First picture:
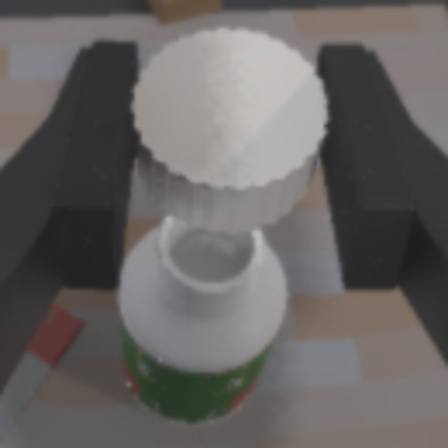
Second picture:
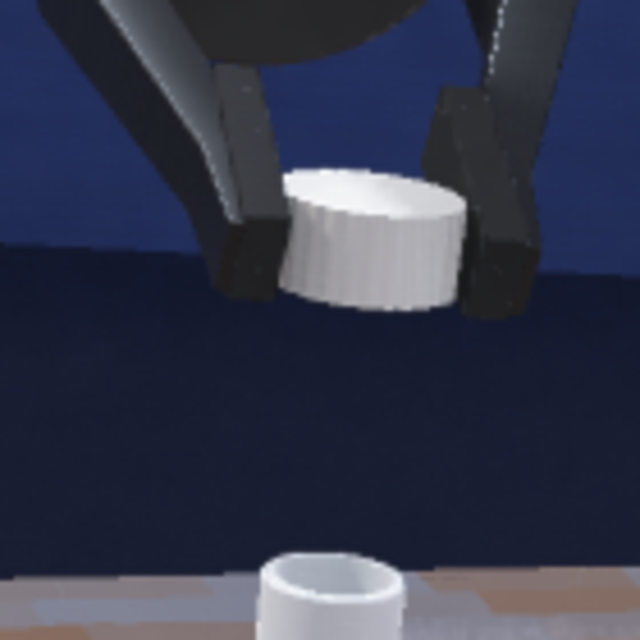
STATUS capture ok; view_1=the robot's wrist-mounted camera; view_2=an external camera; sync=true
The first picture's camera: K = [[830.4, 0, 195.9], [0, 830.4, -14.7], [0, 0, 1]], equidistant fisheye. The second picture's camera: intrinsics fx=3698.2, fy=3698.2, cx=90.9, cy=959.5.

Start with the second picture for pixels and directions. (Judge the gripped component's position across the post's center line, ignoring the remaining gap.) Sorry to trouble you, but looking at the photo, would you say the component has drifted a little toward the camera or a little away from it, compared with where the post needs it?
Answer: away

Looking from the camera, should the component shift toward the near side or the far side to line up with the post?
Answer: Near side
